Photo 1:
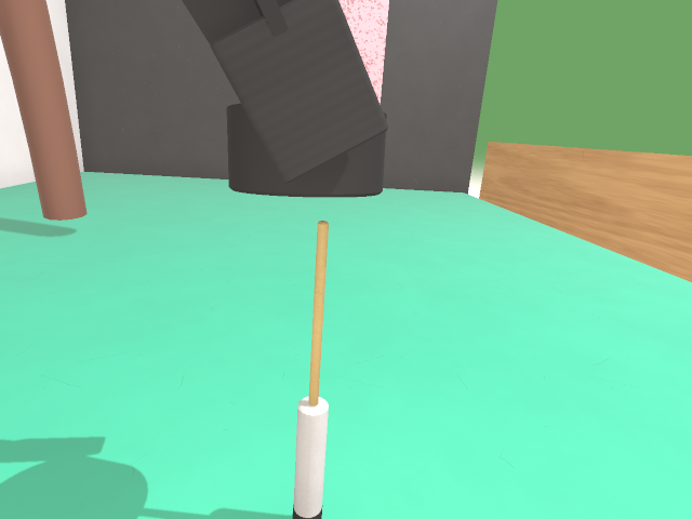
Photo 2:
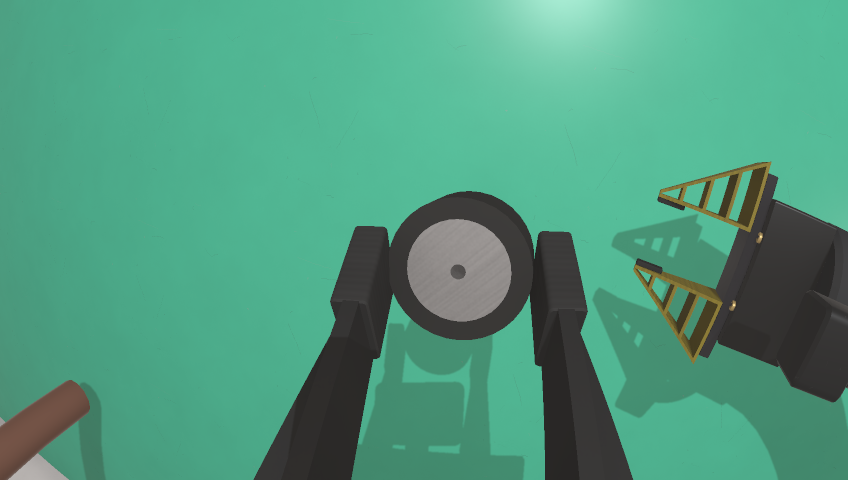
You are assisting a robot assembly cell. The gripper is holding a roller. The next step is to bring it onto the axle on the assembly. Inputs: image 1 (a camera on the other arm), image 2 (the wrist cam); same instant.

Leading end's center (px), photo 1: [307, 190]
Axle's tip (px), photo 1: [323, 221]
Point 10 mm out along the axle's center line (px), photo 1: [325, 186]
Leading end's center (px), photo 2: [469, 255]
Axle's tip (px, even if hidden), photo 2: [472, 235]
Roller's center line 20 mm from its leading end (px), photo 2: [458, 271]
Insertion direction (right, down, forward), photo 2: [0.19, -0.18, 0.96]
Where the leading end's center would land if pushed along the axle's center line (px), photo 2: [471, 249]
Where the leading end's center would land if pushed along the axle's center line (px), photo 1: [305, 221]

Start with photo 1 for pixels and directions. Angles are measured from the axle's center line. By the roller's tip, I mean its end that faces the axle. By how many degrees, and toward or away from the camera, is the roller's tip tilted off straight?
4 degrees, toward the camera.

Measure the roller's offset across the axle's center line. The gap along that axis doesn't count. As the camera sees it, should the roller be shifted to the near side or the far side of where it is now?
the far side

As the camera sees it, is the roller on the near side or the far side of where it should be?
the near side

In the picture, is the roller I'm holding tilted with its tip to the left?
No

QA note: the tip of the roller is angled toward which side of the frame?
Right

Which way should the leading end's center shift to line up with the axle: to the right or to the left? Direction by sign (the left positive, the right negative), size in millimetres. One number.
-5.0

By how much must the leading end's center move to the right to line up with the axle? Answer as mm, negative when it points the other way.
5.0

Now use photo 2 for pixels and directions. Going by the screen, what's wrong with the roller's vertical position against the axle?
It's low

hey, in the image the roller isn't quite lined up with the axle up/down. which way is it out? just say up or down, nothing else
down
